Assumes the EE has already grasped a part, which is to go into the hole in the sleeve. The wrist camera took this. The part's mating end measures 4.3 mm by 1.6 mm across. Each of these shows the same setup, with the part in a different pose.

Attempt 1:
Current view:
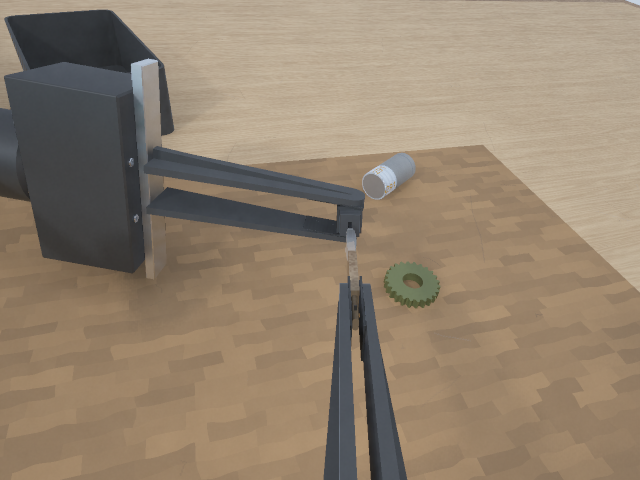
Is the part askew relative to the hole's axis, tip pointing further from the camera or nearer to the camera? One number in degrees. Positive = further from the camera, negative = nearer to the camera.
0
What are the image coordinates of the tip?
[349, 227]
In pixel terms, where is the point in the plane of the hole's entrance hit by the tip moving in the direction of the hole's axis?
[349, 225]

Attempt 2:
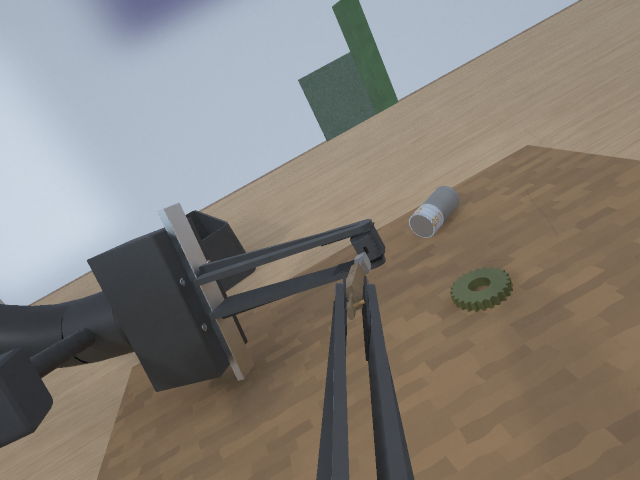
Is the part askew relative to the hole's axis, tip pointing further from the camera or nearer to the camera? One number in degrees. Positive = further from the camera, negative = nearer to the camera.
0
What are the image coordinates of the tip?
[365, 253]
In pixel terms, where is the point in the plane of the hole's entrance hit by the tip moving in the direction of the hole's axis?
[366, 250]

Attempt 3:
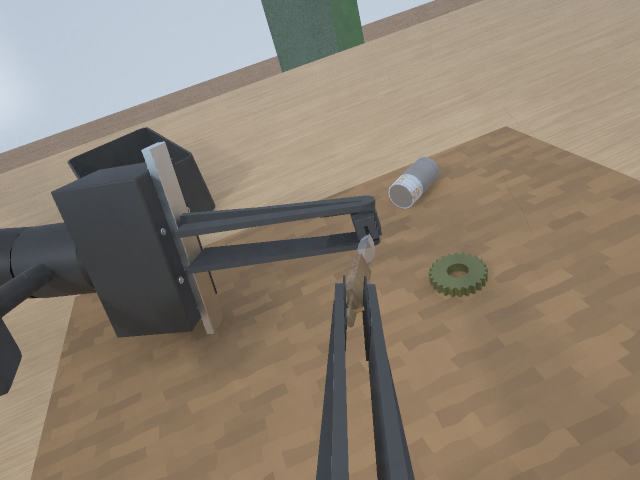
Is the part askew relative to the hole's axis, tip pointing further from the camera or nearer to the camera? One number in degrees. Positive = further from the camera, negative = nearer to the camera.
-2
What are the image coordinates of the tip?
[370, 234]
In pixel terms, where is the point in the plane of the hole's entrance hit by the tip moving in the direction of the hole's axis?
[369, 228]

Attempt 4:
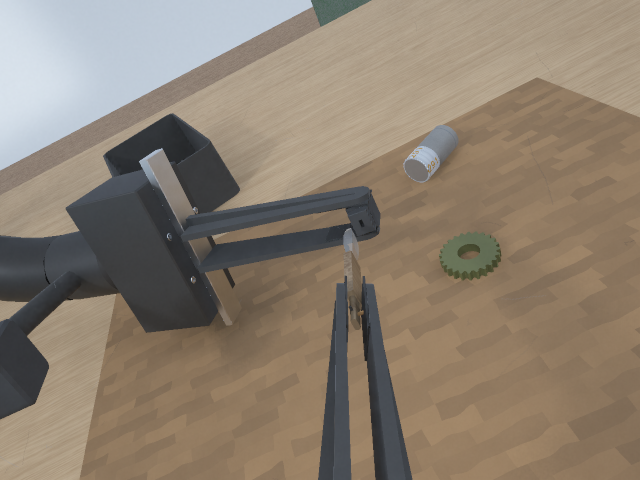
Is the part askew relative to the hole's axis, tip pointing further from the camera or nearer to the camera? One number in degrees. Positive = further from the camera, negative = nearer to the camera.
1
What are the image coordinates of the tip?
[350, 227]
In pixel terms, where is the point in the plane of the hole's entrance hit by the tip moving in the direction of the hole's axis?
[351, 222]

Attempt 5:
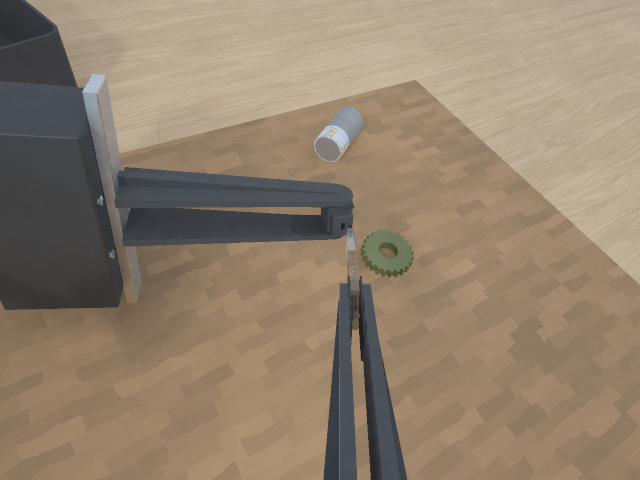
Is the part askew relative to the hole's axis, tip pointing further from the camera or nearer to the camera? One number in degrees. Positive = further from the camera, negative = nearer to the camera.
17
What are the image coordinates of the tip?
[349, 227]
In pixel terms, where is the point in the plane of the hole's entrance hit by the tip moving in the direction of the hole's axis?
[348, 224]

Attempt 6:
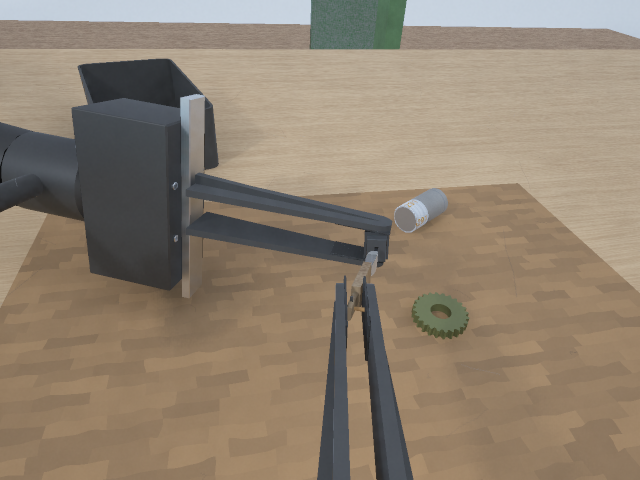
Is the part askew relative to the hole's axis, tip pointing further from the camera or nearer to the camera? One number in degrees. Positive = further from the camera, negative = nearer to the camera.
8
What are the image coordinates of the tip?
[376, 252]
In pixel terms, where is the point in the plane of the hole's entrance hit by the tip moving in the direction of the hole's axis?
[376, 248]

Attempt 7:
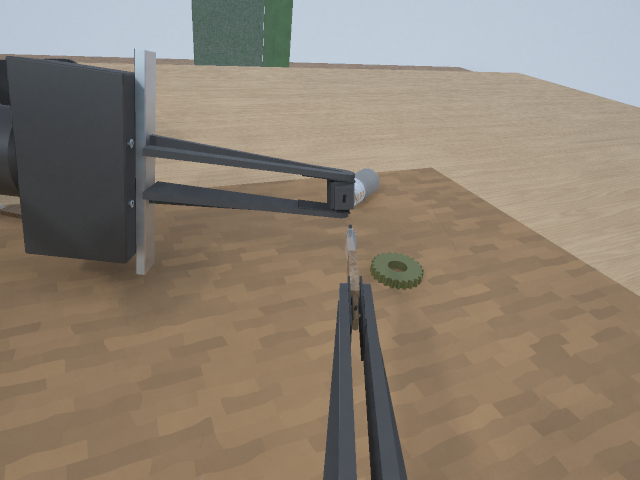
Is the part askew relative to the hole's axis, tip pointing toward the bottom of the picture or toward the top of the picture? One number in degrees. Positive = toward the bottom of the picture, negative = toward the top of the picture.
-10
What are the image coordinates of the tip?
[349, 227]
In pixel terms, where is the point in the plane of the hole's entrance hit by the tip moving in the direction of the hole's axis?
[342, 216]

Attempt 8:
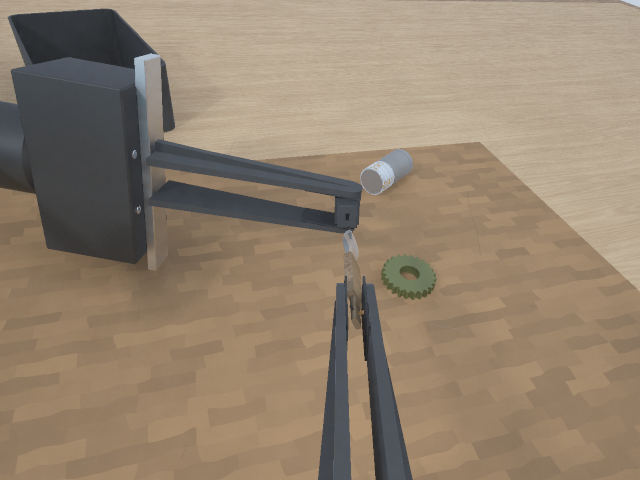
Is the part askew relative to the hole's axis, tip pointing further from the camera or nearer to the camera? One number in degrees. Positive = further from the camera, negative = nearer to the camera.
1
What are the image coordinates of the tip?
[349, 229]
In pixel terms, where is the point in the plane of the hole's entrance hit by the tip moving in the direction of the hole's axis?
[349, 221]
